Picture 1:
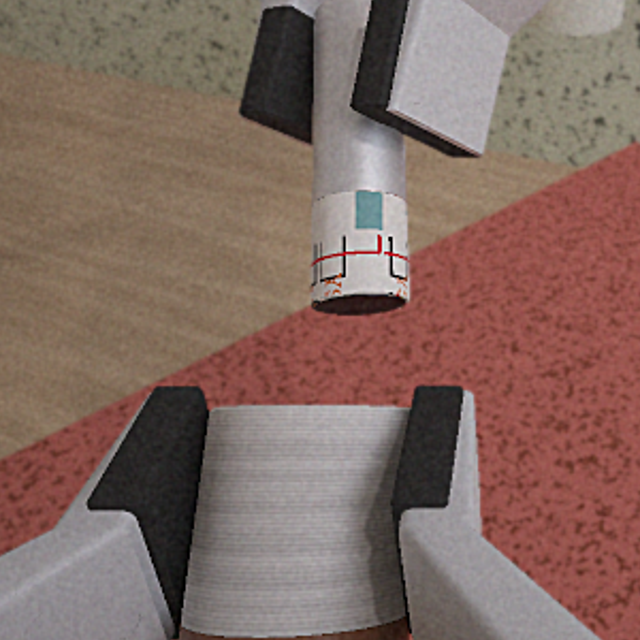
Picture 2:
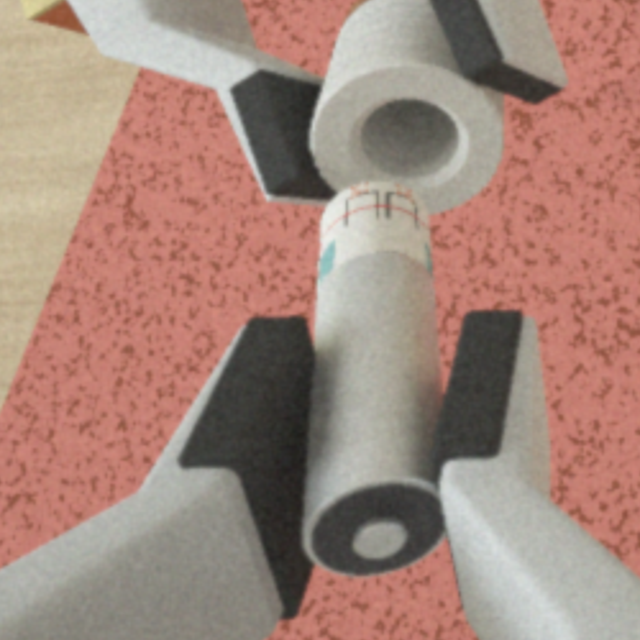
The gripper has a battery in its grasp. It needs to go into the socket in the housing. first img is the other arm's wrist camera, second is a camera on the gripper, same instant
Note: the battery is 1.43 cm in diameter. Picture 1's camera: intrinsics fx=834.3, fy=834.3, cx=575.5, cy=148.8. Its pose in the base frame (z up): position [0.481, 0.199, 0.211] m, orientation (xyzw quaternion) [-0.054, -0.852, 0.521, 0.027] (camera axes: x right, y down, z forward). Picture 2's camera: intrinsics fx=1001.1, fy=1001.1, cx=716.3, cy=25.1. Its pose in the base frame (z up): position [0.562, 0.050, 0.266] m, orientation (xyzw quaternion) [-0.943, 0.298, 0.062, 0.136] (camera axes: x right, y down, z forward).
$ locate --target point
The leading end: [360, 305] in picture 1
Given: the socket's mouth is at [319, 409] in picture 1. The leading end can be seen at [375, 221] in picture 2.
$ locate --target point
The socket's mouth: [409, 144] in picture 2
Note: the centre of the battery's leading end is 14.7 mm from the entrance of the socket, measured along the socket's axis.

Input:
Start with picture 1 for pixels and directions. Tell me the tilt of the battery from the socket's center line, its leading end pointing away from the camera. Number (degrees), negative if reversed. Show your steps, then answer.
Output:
Leading end at [360, 305]
50 mm back along its center line: [357, 16]
If it were straight, that would be at [384, 7]
The difference has a component of 10.5 px away from the camera
At about 2.8 px/mm, that's 10.5 / 2.8 = 3.8 mm
Its rear end leans asin(3.8 / 50) = 4° that way, so its leading end points towards the camera
Answer: -4
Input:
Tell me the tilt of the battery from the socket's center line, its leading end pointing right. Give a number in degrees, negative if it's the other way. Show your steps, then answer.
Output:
Leading end at [360, 305]
50 mm back along its center line: [357, 16]
If it were straight, that would be at [384, 7]
The difference has a component of 26.1 px left
At about 6.09 px/mm, that's 26.1 / 6.09 = 4.3 mm
Its rear end leans asin(4.3 / 50) = 5° that way, so its leading end points right
Answer: 5
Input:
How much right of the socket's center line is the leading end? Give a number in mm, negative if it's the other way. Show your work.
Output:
Leading end at [360, 305], socket at [319, 409]
Gap along the axis ≈ 14.7 mm
Pushed straight in, it lands at [352, 409]
Its miss has a component of 33.1 px right
Scale that way ≈ 7.29 px/mm
Offset = 33.1 / 7.29 = 4.5 mm
Answer: 4.5
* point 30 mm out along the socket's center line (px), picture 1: [338, 205]
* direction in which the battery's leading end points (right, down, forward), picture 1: [0.11, 0.92, -0.38]
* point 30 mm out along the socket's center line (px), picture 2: [390, 278]
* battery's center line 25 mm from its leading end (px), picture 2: [377, 349]
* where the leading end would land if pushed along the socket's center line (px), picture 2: [386, 160]
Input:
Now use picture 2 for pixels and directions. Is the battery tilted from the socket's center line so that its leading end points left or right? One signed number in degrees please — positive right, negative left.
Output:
-6
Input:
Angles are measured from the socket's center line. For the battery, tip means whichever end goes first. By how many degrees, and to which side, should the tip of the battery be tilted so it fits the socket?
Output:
6° to the right
